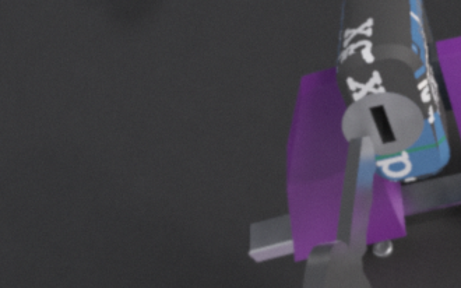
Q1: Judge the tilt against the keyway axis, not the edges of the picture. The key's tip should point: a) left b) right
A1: a
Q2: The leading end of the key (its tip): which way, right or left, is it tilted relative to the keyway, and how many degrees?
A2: Right, 5°
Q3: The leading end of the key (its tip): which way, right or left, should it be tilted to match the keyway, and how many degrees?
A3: Left, 5°
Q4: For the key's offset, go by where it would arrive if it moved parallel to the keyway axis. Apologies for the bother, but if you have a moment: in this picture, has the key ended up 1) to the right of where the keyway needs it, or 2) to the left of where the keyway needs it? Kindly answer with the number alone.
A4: 2
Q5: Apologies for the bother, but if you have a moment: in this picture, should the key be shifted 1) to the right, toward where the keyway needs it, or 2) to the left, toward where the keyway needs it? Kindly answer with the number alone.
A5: 1
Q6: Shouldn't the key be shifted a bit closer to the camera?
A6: Yes
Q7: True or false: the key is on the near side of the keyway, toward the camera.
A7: False
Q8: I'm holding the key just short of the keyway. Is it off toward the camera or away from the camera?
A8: It's off away from the camera.
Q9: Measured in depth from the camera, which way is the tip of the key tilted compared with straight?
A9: Toward the camera
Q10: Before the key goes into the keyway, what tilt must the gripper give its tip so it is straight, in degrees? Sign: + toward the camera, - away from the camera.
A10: -6°
